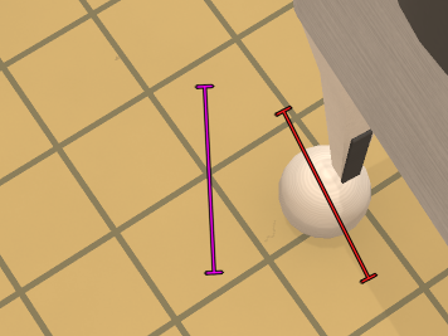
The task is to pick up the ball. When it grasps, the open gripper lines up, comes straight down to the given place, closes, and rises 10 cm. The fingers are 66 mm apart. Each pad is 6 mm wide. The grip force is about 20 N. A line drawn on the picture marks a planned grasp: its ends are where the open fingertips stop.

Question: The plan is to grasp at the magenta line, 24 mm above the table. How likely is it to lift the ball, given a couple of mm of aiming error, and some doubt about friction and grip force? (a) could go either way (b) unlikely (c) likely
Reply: b
